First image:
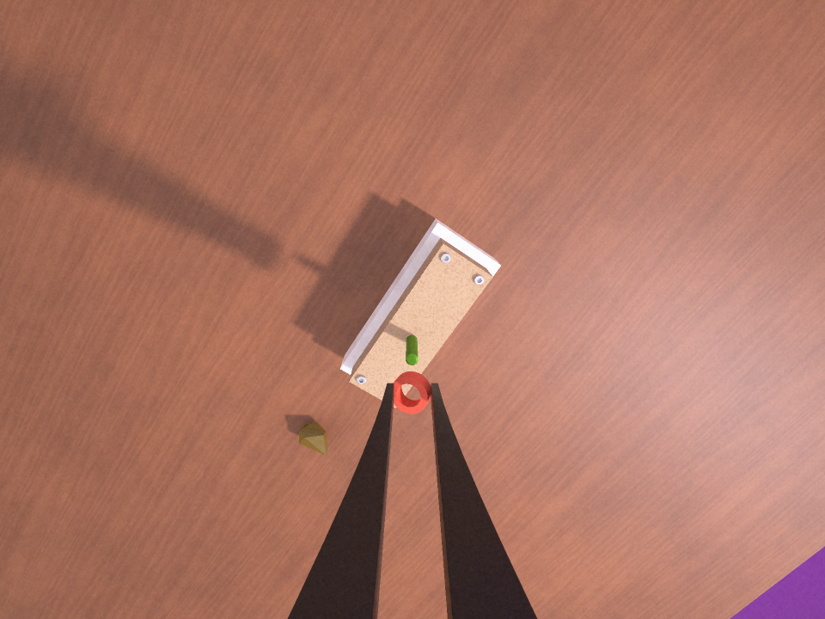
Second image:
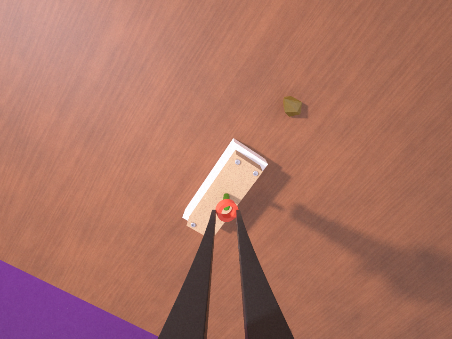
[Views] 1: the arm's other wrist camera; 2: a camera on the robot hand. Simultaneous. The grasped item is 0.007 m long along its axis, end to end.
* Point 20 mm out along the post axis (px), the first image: (412, 379)
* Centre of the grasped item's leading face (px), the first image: (413, 389)
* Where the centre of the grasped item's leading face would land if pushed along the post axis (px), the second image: (225, 200)
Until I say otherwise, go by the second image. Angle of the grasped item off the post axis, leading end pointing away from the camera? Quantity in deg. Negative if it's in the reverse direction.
-3
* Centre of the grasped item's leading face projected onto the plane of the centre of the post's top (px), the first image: (413, 374)
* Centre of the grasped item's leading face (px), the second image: (225, 208)
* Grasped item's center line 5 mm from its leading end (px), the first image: (409, 393)
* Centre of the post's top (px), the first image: (411, 360)
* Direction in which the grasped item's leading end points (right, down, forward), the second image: [-0.31, -0.35, 0.89]
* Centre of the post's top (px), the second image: (226, 208)
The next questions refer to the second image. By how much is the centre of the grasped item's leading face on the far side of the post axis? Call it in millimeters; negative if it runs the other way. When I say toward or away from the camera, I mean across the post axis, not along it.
-8
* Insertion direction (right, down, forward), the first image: [-0.01, -0.32, 0.95]
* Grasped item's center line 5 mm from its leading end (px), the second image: (227, 211)
